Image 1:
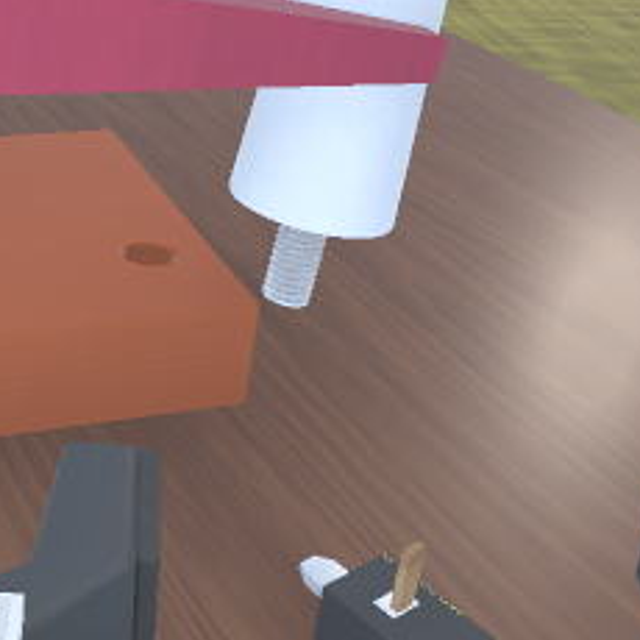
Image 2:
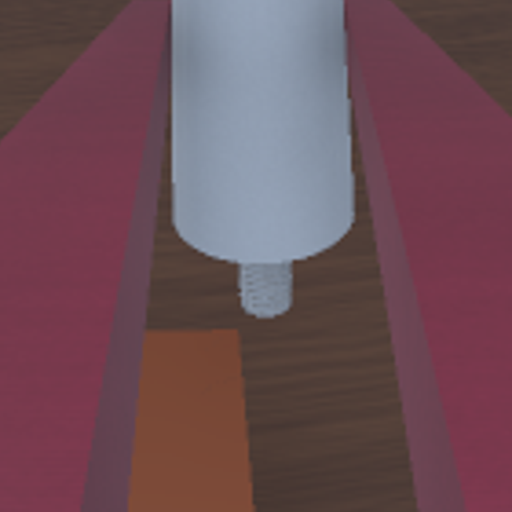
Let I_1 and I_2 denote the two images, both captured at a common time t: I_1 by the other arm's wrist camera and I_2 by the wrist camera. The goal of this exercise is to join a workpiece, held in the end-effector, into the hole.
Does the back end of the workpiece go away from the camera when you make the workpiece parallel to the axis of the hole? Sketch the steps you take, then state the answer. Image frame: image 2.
Leading end at [266, 302]
30 mm back along its center line: [261, 131]
If it were straight, that would be at [272, 147]
The difference has a component of 18.0 px away from the camera
At about 4.36 px/mm, that's 18.0 / 4.36 = 4.1 mm
Its back end leans asin(4.1 / 30) = 8° that way, so its leading end points towards the camera
Final answer: no
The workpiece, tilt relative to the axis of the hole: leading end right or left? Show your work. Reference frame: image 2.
Leading end at [266, 302]
30 mm back along its center line: [261, 131]
If it were straight, that would be at [272, 147]
The difference has a component of 9.2 px left
At about 7.2 px/mm, that's 9.2 / 7.2 = 1.3 mm
Its back end leans asin(1.3 / 30) = 2° that way, so its leading end points right
Final answer: right
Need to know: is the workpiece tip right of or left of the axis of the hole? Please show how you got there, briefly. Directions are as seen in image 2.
Leading end at [266, 302], hole at [98, 390]
Gap along the axis ≈ 3.7 mm
Pushed straight in, it lands at [265, 319]
Its miss has a component of 168.7 px right
Scale that way ≈ 6.65 px/mm
Offset = 168.7 / 6.65 = 25.4 mm
Final answer: right
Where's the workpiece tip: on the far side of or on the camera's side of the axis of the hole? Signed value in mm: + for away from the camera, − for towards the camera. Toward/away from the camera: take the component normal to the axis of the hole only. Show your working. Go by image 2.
Image 2: leading end at [266, 302], hole at [98, 390]
Image 1: leading end at [285, 296], hole at [148, 251]
Let g be the gap along the axis, d the offset away from image 2's camera, and s the offset to the right in image 2
s ≈ 25.4 mm
In image 2 it looks 10.8 mm out along the axis: 0.65 g + 0.75 d - 0.09 s = 10.8
In image 1 it looks 22.8 mm across the axis (right is positive): 0.92 d + 0.39 s = 22.8
Solving: g = 4.0 mm, d = 14.0 mm
Final answer: 14.0
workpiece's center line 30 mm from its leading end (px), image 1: [331, 123]
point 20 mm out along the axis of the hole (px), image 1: [159, 149]
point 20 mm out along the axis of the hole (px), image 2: [88, 294]
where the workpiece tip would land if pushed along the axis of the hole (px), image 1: [282, 316]
